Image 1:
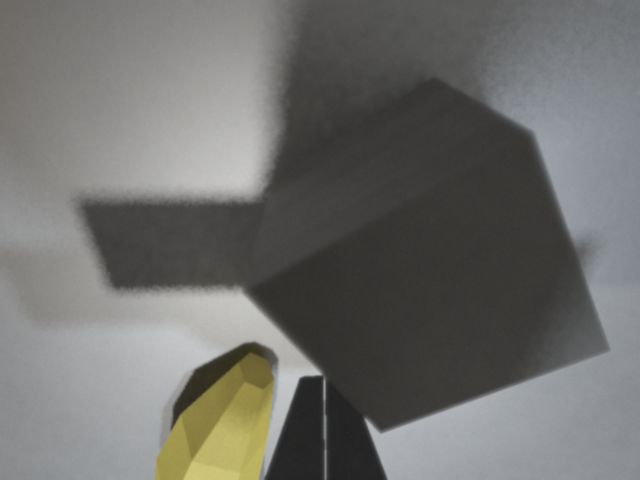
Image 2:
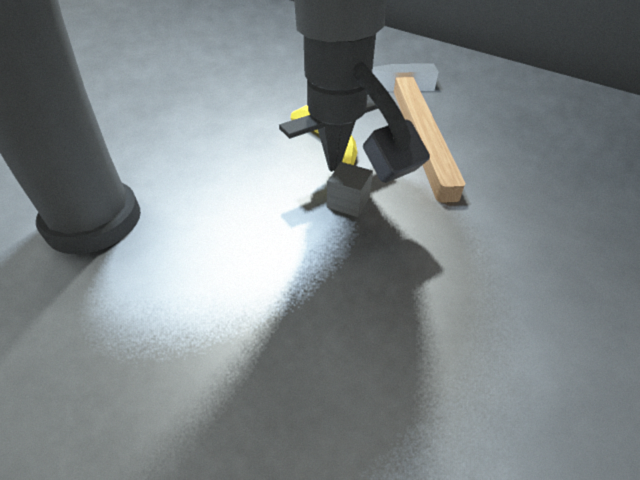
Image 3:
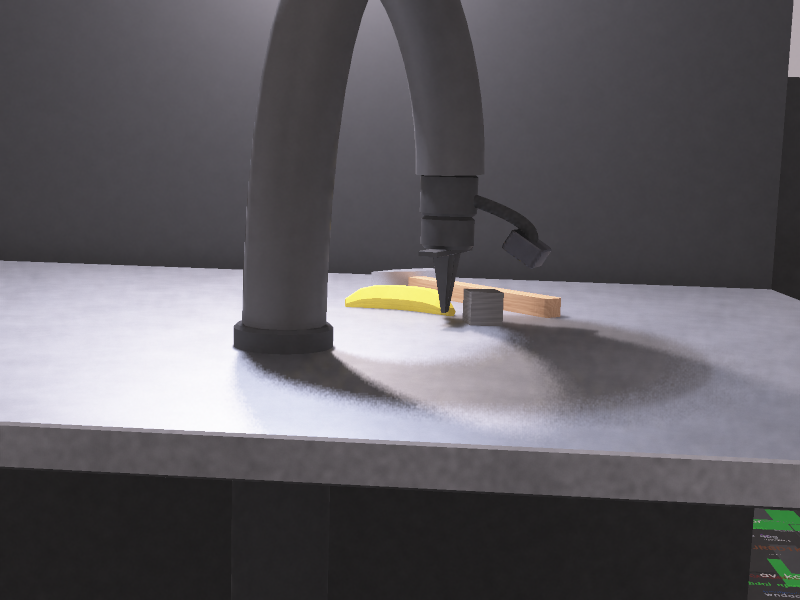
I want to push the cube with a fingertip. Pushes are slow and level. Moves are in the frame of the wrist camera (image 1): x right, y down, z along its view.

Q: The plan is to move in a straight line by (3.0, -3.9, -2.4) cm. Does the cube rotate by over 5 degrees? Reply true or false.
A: true

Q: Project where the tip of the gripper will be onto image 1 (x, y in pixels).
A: (473, 231)
